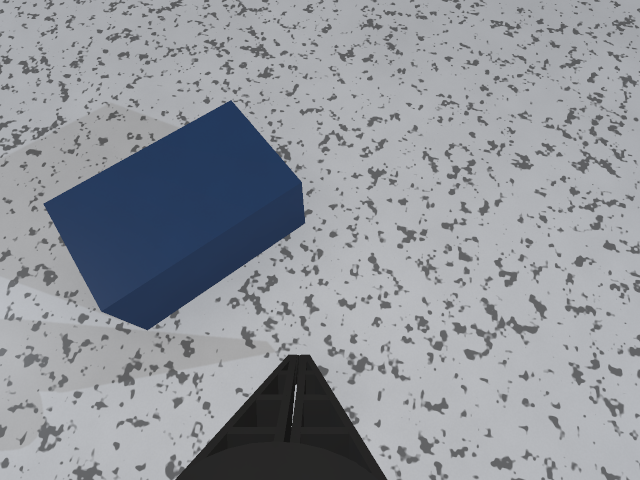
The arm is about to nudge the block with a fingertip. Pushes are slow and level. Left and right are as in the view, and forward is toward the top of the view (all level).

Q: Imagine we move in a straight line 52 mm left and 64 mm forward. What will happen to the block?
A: It slides along with almost no turn.
